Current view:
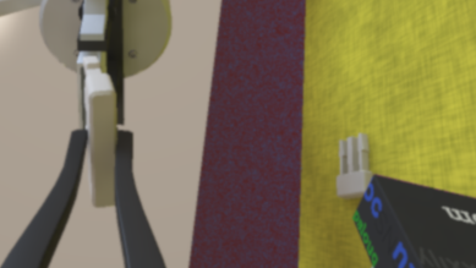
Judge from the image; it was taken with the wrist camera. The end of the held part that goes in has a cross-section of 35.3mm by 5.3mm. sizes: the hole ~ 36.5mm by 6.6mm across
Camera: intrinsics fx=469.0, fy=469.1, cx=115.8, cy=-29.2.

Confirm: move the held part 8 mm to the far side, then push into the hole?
Not yet. Tilt the held part's back end 10° left and 9° to the far side, pivoting on its leading end. Then make that move, and guide it straight in.
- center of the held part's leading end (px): (91, 95)
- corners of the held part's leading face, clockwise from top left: (83, 56), (97, 55), (99, 132), (85, 133)
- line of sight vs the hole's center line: 34°
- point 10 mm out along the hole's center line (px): (86, 121)
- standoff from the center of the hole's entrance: 4 mm
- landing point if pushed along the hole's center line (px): (92, 89)
